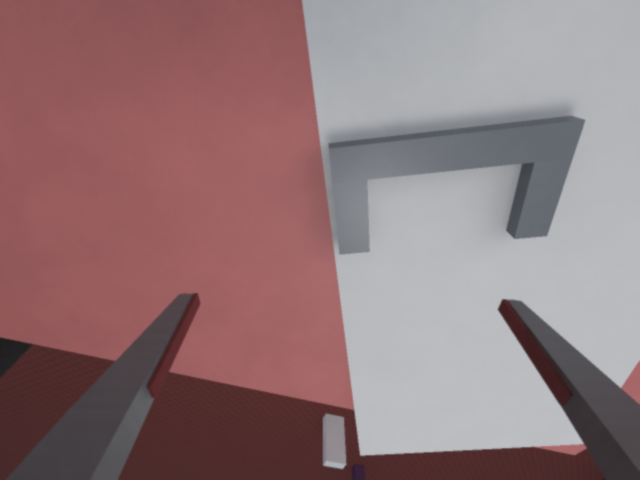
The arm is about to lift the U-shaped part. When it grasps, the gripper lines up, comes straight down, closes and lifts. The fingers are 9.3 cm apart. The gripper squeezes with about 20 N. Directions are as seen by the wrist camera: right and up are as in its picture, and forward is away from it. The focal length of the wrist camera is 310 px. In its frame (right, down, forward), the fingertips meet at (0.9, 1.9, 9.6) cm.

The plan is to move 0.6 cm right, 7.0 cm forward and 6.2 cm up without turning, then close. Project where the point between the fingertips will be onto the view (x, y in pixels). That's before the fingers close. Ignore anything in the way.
(348, 159)

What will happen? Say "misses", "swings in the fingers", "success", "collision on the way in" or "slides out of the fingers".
collision on the way in

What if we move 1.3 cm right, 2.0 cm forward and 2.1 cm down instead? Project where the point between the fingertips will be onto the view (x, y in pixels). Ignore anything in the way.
(380, 345)

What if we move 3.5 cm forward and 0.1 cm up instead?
(341, 282)

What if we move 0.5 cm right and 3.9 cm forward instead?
(351, 283)

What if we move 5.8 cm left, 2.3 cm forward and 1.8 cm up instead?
(194, 243)
